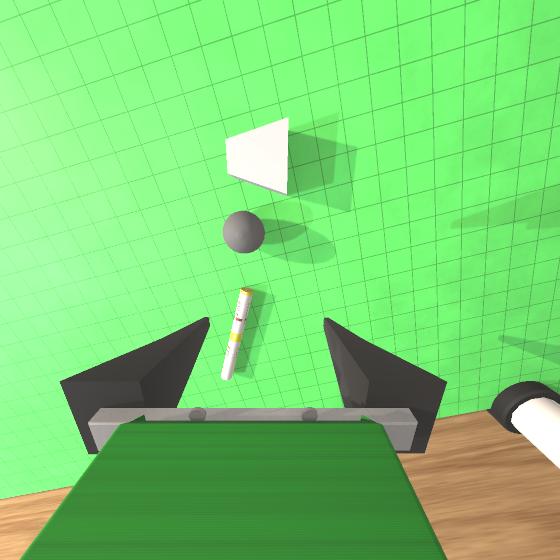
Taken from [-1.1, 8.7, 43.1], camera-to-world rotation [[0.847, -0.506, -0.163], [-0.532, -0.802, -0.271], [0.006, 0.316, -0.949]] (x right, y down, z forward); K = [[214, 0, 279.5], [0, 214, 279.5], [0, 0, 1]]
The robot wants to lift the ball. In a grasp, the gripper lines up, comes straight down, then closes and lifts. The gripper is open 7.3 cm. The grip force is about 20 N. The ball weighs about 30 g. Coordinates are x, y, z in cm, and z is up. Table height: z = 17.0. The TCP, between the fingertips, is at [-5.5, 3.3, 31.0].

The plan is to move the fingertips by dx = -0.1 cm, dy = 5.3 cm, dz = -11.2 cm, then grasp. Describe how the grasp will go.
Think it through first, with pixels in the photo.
Open fingertips: [210, 232] and [278, 233]
Their height above the table: 2.8 cm
Way in: clear.
The fingers overlap it by 1.8 cm from their tips.
Width at the pads: 4.3 cm
Once gripped, the pads press on it about 10° from head-on.
Weight: about 30 g
Center of mass: [244, 232], 0.1 cm horizontally from the middle of where it's gripped
The pads can hold that.
Answer: It's held firmly, and lifts cleanly.
